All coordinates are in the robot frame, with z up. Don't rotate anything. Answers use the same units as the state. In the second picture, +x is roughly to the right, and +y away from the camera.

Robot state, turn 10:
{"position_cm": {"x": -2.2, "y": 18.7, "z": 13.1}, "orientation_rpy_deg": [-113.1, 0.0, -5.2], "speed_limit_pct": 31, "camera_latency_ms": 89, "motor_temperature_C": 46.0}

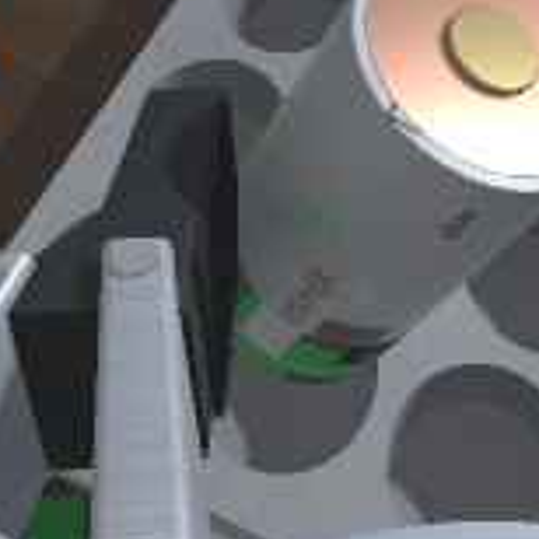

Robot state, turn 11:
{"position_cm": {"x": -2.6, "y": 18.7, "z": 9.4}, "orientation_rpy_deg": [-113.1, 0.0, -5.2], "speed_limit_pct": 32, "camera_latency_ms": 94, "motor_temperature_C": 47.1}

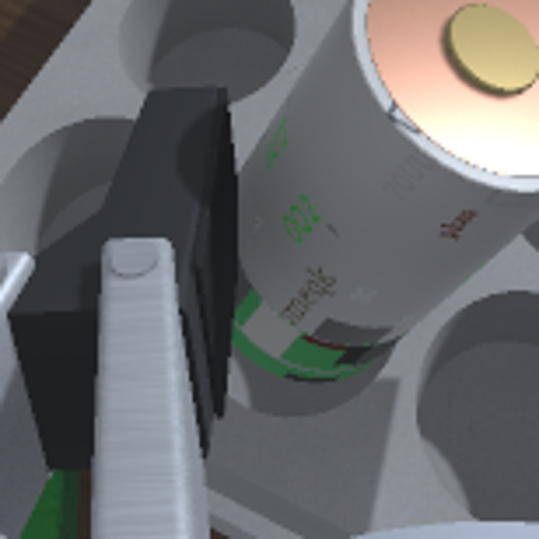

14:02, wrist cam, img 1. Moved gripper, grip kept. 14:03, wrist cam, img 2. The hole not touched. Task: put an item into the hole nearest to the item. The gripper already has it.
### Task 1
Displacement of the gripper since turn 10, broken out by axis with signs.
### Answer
{"x": -0.4, "y": 0.0, "z": -3.7}
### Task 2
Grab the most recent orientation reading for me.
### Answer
[-113.1, 0.0, -5.2]
